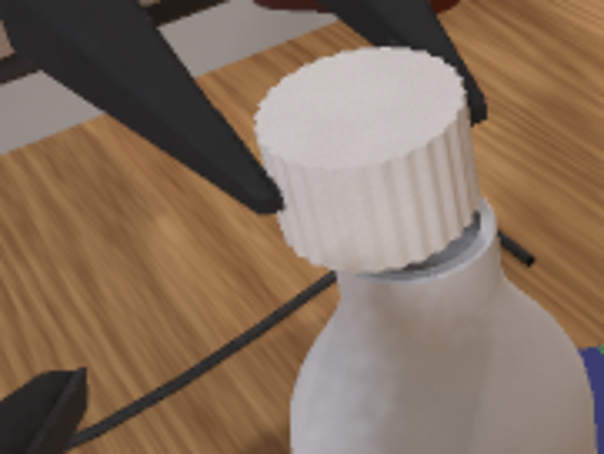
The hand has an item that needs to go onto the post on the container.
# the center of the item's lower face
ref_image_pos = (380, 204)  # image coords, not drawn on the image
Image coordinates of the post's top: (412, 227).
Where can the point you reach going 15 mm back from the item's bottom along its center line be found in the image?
(366, 136)

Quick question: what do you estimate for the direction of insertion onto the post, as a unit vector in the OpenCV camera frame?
[0.11, 0.86, 0.50]

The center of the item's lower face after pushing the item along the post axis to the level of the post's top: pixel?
(387, 244)

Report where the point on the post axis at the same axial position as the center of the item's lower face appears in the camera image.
(406, 186)

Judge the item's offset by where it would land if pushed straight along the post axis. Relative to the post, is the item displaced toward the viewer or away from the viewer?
Toward the viewer

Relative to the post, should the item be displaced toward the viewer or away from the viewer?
Away from the viewer

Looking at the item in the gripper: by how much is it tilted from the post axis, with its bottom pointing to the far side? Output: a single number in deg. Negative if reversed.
2

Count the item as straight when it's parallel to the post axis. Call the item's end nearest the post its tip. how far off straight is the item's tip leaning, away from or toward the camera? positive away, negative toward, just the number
+2°
